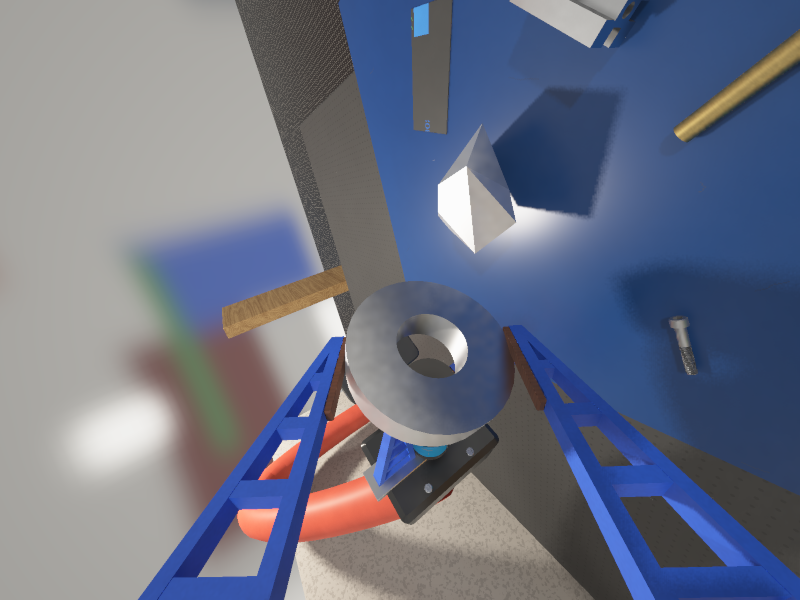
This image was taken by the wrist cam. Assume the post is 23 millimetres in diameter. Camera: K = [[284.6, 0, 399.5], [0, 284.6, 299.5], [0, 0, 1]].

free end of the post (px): [428, 383]
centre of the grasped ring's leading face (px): [423, 362]
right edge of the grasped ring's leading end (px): [495, 370]
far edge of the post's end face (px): [427, 358]
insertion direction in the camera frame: [0.08, 0.63, 0.77]
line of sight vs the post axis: 23°
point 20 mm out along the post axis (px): [428, 361]
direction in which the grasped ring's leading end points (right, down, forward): [-0.17, 0.63, 0.76]
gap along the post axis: 18.1 mm
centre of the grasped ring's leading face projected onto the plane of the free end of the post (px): [424, 382]
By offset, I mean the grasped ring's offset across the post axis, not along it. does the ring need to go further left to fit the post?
no
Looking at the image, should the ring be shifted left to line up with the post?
No
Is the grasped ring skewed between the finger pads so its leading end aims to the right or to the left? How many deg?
left, 15°
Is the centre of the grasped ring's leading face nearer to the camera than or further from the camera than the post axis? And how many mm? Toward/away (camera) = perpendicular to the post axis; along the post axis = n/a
further, 0.6 mm
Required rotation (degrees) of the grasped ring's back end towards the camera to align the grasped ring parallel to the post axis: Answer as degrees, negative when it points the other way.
1
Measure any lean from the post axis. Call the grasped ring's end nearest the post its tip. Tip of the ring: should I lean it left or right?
Right.
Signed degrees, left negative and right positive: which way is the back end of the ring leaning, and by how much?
+15°
